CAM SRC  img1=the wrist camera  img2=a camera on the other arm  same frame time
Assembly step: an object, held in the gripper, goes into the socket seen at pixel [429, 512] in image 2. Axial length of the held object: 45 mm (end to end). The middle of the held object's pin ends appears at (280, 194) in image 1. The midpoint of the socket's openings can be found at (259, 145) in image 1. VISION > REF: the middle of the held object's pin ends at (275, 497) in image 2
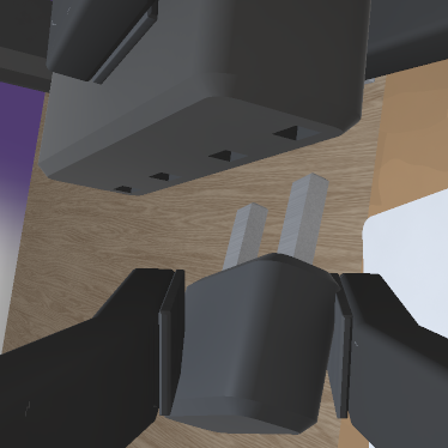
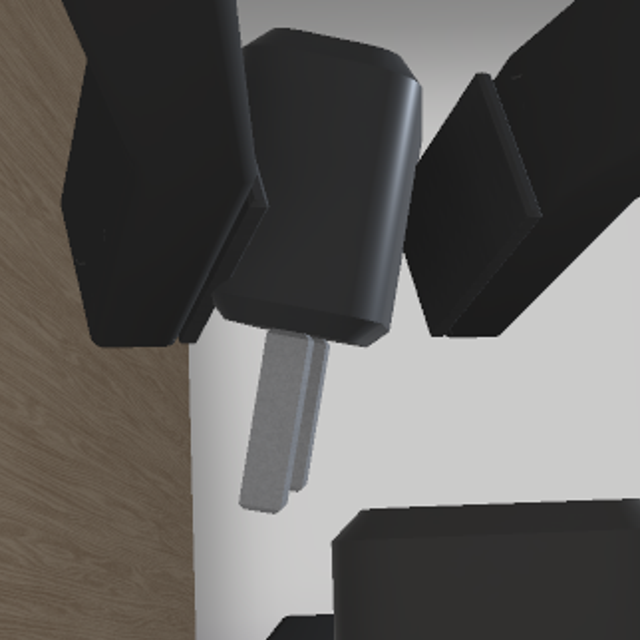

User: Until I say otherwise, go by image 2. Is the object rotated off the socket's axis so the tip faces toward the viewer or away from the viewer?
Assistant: Away

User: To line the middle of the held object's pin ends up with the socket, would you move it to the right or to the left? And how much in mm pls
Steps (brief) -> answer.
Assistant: Tip at (275, 497), socket at (429, 512)
Gap along the axis ≈ 2.7 mm
Pushed straight in, it lands at (276, 522)
Its miss has a component of 152.4 px to the left
Scale that way ≈ 10.14 px/mm
Offset = 152.4 / 10.14 = 15.0 mm
Answer: 15.0 mm right

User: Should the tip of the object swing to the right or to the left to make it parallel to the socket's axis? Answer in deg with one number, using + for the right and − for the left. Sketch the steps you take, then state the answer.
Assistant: Tip at (275, 497)
30 mm back along its center line: (321, 218)
If it were straight, that would be at (267, 220)
The difference has a component of 56.0 px to the right
At about 9.51 px/mm, that's 56.0 / 9.51 = 5.9 mm
Its tail end leans asin(5.9 / 30) = 11° that way, so its tip points to the left
Answer: 11

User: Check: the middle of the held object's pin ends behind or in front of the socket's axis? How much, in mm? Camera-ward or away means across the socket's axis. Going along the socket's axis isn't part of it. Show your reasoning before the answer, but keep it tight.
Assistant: Image 2: tip at (275, 497), socket at (429, 512)
Image 1: tip at (280, 194), socket at (259, 145)
Let g be the gap along the axis, d the offset away from image 2's camera, and s the offset to the right in image 2
s ≈ -15.0 mm
In image 2 it looks 2.2 mm out along the axis: 1.0 g - 0.03 d = 2.2
In image 1 it looks 5.2 mm across the axis (right is positive): -0.41 d - 0.91 s = 5.2
Solving: g = 2.8 mm, d = 20.6 mm
Answer: 20.6 mm behind

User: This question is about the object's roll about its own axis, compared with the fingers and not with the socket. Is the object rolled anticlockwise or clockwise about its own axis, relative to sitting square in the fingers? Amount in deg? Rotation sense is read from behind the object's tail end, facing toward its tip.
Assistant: 30° clockwise

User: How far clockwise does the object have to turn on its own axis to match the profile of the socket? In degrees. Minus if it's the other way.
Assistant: 2
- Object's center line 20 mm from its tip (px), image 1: (258, 290)
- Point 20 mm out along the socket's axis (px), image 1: (246, 266)
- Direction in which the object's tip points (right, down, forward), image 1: [0.21, -0.90, 0.39]
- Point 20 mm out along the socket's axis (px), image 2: (421, 297)
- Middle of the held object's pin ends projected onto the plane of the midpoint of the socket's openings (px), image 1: (281, 181)

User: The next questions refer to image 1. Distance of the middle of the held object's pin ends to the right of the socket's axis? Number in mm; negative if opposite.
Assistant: 4.7

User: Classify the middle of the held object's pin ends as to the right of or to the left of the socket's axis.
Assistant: Right
